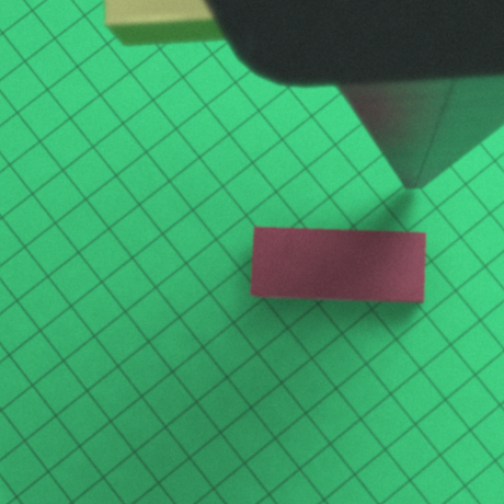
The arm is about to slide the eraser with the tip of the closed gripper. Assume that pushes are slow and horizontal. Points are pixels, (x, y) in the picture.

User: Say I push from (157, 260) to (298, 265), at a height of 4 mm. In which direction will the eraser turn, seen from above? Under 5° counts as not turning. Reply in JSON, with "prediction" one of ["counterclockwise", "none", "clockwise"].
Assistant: {"prediction": "none"}

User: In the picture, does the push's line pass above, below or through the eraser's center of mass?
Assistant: Through it

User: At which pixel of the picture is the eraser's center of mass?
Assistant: (340, 266)
